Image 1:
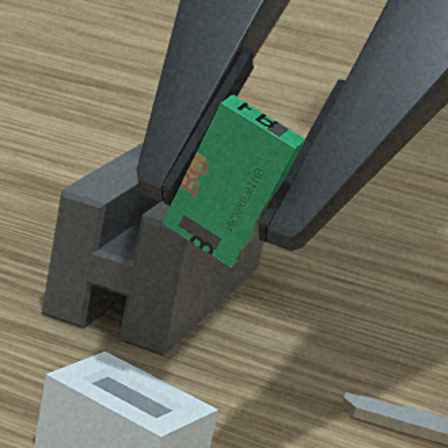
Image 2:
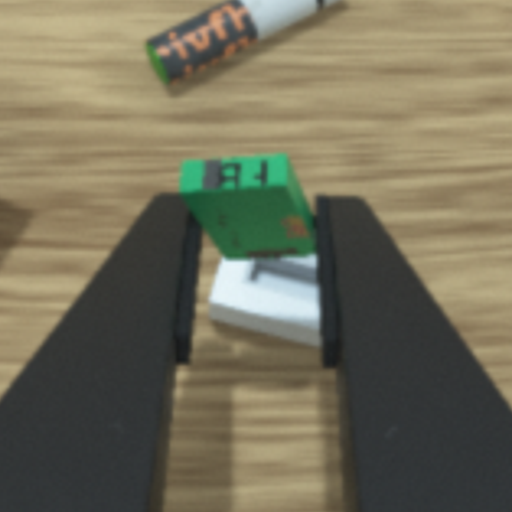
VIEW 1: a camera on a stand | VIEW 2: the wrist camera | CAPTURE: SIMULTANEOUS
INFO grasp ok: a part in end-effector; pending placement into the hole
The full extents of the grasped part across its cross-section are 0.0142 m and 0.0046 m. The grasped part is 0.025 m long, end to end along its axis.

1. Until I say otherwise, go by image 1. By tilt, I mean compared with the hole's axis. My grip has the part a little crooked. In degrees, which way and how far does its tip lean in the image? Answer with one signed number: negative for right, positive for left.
13°
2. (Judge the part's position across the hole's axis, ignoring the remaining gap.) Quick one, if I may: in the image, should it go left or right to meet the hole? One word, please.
left
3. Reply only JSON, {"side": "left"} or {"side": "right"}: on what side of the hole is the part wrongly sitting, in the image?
{"side": "right"}
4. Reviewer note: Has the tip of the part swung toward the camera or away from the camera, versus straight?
The tip has swung 12° away from the camera.
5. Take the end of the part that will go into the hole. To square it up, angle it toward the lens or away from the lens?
Toward the lens
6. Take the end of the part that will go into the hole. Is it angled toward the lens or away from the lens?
Away from the lens
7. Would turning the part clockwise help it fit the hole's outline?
Yes.
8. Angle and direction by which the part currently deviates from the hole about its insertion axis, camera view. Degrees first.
14° counterclockwise
